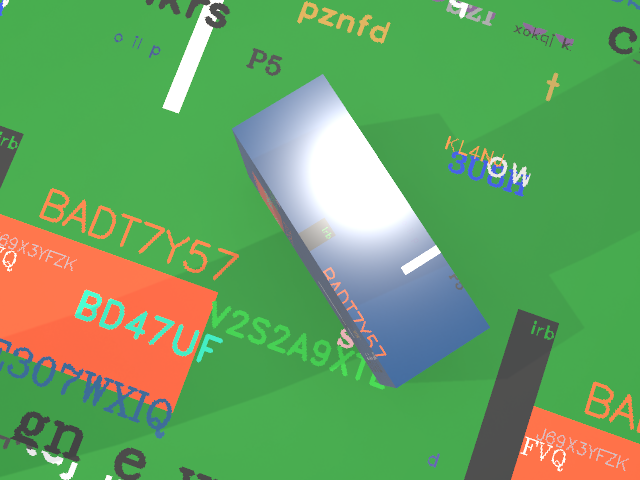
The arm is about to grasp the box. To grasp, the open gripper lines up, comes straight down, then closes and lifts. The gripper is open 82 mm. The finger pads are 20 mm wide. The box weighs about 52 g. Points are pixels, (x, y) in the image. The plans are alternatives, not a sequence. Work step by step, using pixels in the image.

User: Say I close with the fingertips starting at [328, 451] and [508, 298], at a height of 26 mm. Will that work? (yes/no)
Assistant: Way in: clear.
The fingers overlap it by 37 mm from their tips.
Width at the pads: 34 mm
Once gripped, the pads press on it about 5° from head-on.
Weight: about 52 g
Center of mass: [353, 242], 46 mm horizontally from the middle of where it's gripped
The pads can hold that.
Answer: yes

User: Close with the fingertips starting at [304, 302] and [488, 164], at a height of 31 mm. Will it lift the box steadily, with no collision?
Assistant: Way in: clear.
The fingers overlap it by 33 mm from their tips.
Width at the pads: 34 mm
Once gripped, the pads press on it head-on.
Weight: about 52 g
Center of mass: [353, 242], 7 mm horizontally from the middle of where it's gripped
The pads can hold that.
Answer: Yes

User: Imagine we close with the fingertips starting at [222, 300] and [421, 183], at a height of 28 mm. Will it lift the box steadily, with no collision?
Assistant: Way in: clear.
The fingers overlap it by 36 mm from their tips.
Width at the pads: 34 mm
Once gripped, the pads press on it head-on.
Weight: about 52 g
Center of mass: [353, 242], 6 mm horizontally from the middle of where it's gripped
The pads can hold that.
Answer: Yes

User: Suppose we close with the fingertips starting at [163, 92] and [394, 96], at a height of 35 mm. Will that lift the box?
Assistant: Way in: clear.
The fingers overlap it by 28 mm from their tips.
They only catch its edge, so the first finger pushes it aside.
Answer: No

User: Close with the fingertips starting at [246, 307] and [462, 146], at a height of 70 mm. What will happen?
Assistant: Way in: clear.
Between the pads: nothing. They close 7 mm short of it.
Answer: The fingers miss it, and close on air.

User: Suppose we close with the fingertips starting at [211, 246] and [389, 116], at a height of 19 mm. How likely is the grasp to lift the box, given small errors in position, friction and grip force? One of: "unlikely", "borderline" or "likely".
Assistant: Way in: clear.
The fingers overlap it by 44 mm from their tips.
Width at the pads: 34 mm
Once gripped, the pads press on it head-on.
Weight: about 52 g
Center of mass: [353, 242], 31 mm horizontally from the middle of where it's gripped
The pads can hold that.
Answer: likely

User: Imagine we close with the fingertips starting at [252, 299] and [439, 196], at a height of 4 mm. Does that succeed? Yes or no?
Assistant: Way in: clear.
The fingers overlap it by 59 mm from their tips.
Width at the pads: 34 mm
Once gripped, the pads press on it head-on.
Weight: about 52 g
Center of mass: [353, 242], 3 mm horizontally from the middle of where it's gripped
The pads can hold that.
Answer: Yes

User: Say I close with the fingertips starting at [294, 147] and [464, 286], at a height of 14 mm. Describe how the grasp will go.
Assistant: Way in: a finger hits the box at [270, 126].
Answer: A finger hits the box on the way in.
